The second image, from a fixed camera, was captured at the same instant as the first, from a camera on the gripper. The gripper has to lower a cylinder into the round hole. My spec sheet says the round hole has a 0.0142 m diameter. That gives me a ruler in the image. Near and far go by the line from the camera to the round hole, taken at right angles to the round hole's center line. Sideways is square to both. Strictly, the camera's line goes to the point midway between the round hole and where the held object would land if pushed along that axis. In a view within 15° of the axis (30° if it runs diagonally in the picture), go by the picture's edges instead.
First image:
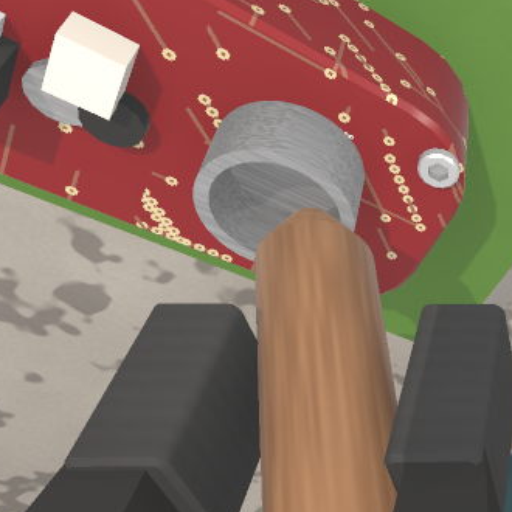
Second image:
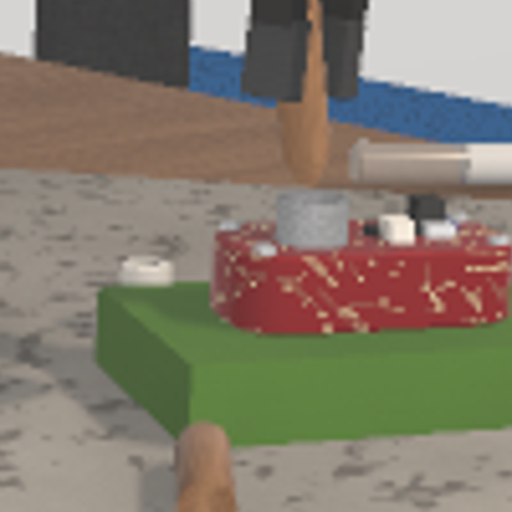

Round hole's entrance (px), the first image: [276, 213]
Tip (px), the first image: [312, 223]
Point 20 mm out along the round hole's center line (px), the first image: [240, 332]
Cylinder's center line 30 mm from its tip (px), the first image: [332, 424]
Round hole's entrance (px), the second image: [313, 197]
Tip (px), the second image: [308, 183]
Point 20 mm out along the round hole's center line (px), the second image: [318, 113]
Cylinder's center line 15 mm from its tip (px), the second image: [302, 122]
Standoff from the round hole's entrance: 4.2 mm
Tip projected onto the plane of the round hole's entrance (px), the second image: [307, 201]
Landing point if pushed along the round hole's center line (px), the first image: [318, 202]

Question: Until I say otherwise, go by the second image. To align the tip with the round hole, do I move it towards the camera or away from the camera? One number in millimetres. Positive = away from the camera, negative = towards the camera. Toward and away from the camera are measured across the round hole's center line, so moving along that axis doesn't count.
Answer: 5.1

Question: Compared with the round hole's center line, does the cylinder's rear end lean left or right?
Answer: Left

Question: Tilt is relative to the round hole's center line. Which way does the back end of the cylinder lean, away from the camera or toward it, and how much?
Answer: Toward the camera, 8 degrees.

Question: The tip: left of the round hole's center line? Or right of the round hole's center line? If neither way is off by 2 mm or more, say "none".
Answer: none

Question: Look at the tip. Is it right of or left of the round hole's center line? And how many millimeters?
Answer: Left, 1.5 mm
